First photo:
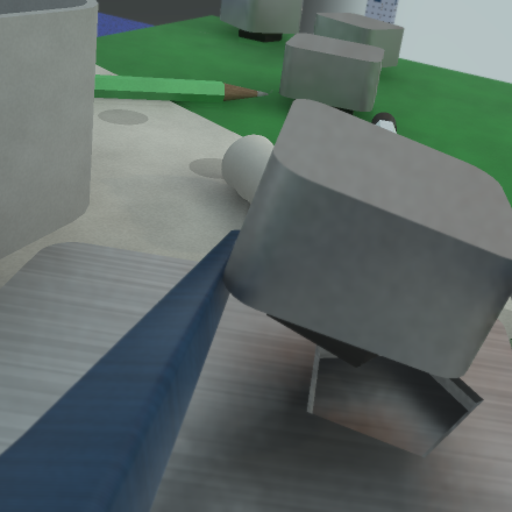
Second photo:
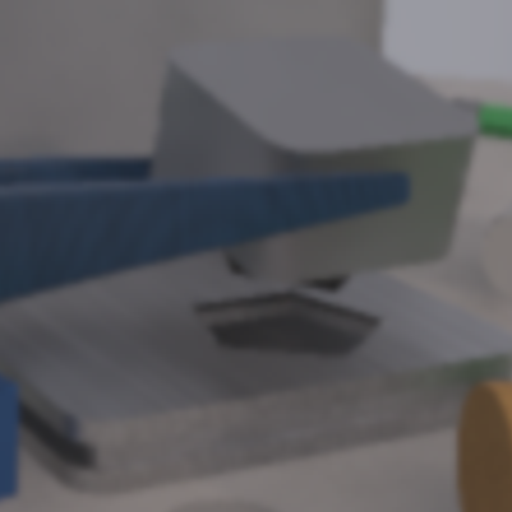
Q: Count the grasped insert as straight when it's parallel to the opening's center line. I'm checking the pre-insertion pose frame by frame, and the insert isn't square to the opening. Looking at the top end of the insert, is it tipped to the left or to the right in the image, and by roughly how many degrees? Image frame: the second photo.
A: To the right, about 7°

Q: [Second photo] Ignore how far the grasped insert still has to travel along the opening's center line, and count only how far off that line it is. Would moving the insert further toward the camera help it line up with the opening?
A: Yes

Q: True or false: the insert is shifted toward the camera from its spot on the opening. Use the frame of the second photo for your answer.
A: False

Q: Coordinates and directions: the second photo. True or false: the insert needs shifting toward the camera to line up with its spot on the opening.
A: True

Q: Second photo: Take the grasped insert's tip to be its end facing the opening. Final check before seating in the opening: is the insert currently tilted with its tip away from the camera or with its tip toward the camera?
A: It is tilted with its tip 11° away from the camera.
